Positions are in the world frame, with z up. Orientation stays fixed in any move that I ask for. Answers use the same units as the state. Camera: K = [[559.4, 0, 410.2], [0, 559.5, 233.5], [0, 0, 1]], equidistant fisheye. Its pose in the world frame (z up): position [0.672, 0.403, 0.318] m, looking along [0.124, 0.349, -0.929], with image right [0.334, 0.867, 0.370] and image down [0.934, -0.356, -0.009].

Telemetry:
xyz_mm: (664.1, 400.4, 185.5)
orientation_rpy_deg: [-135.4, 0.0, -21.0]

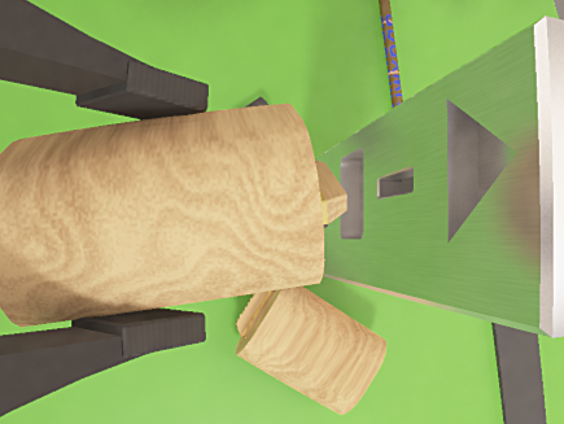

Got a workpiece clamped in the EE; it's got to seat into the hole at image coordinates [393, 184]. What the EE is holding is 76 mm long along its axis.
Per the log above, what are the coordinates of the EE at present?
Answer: (664.1, 400.4, 185.5)
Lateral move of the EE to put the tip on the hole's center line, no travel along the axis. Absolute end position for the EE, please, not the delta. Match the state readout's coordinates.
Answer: (660.6, 401.7, 155.4)
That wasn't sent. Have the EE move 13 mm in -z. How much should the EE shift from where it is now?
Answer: (0.0, 0.0, -13.0)
